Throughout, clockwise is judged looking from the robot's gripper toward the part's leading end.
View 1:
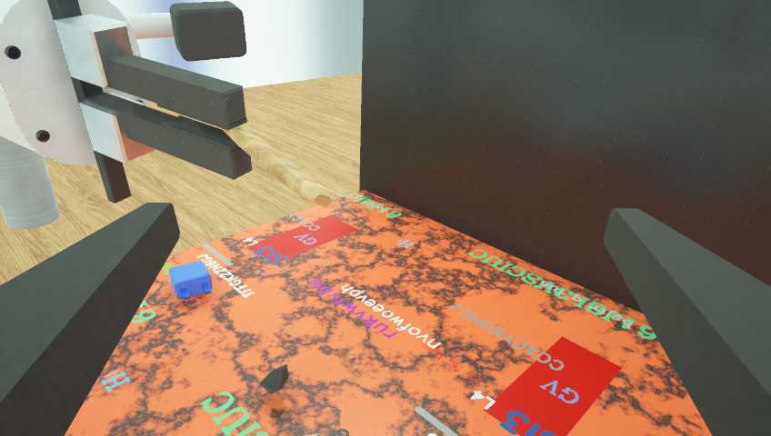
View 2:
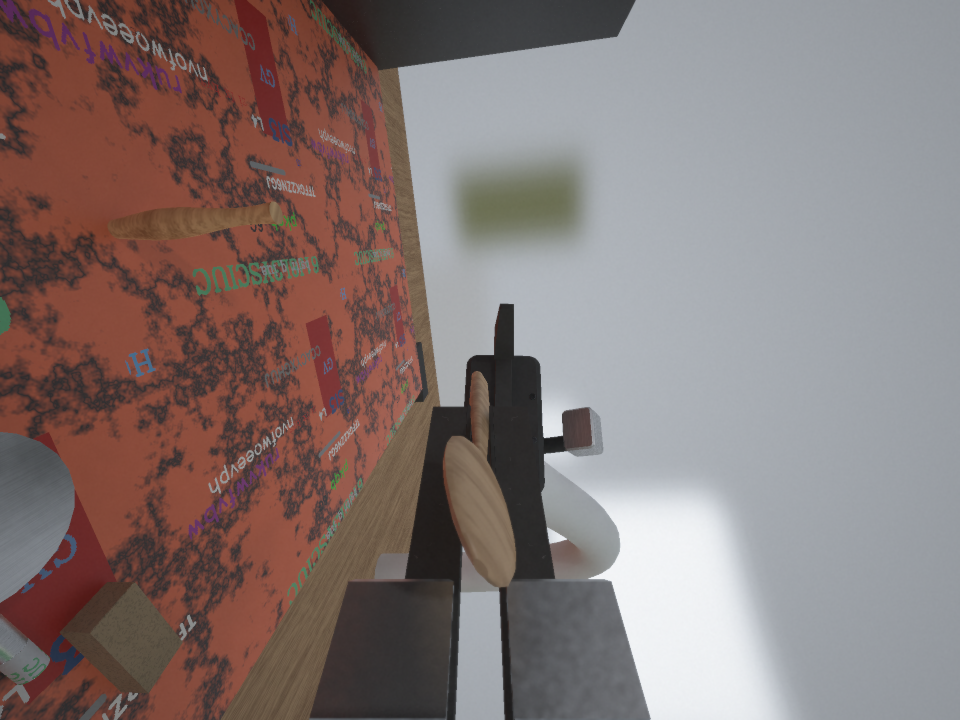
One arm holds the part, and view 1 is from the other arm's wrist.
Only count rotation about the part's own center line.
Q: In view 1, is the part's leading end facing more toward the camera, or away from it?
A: toward
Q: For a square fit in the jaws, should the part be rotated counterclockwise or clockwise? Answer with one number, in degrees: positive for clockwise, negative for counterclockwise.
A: 31
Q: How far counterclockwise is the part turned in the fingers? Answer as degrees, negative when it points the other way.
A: 31
